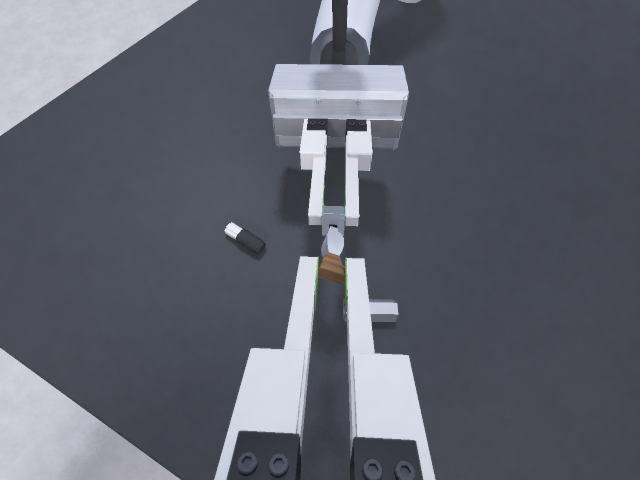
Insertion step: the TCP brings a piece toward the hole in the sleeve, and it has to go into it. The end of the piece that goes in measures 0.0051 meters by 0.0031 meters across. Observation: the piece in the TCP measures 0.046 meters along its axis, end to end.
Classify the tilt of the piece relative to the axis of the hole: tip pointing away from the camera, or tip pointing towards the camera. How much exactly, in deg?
towards, 7.2 degrees
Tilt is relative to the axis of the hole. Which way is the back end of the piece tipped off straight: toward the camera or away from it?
The back end is tipped away from the camera.
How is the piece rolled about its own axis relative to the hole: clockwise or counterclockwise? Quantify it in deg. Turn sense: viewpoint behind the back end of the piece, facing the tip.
Hard to tell from this view: somewhere between 39.0 degrees clockwise and 5.0 degrees clockwise. I'd look again from closer, or from another side.
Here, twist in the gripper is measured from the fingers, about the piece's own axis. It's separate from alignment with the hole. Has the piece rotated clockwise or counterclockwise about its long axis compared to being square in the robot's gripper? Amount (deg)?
Unclear from this view: probably between 41.0 degrees clockwise and 8.0 degrees clockwise. I'd look again from closer, or from another side.
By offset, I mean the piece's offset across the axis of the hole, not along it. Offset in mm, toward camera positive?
3 mm
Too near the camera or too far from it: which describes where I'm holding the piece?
Too near the camera.
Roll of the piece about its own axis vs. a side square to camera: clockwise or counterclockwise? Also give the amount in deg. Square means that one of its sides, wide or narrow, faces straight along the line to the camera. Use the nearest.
Can't tell exactly from this view: somewhere between 36.0 degrees clockwise and 2.0 degrees clockwise. A closer look or another angle would help.
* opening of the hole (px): x=333, y=227
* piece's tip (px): x=333, y=229
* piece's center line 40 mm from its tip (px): x=331, y=268
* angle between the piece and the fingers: 0.6 degrees
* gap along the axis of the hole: 11 mm
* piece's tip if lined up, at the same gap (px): x=332, y=234
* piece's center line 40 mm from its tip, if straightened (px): x=332, y=260
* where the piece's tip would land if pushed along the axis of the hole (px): x=333, y=222
